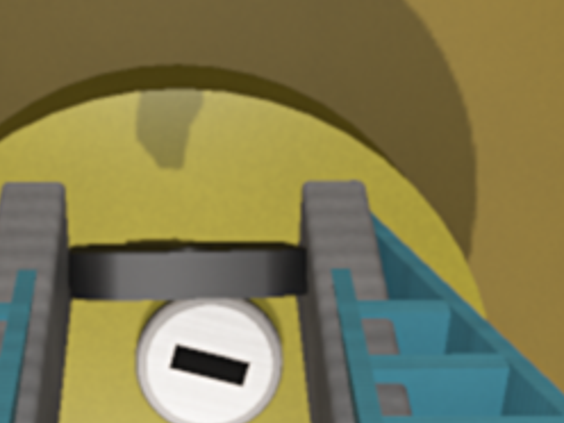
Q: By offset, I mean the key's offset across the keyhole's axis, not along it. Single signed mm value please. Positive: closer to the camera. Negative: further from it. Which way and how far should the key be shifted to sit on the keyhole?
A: -16

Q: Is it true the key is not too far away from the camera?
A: Yes

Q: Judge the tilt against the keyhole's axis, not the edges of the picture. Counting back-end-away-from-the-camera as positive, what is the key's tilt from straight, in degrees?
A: -12.3 degrees

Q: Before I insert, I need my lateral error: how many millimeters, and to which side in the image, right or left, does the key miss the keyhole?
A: 4 mm, left

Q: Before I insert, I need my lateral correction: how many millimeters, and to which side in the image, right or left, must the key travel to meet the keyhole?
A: 4 mm, right

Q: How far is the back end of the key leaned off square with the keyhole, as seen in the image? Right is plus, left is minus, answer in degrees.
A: 3.6°

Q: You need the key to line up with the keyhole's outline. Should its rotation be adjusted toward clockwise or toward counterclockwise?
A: It should be adjusted toward clockwise.

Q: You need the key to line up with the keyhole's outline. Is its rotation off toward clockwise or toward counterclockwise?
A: It's off toward counterclockwise.

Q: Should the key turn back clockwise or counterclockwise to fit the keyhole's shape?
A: clockwise
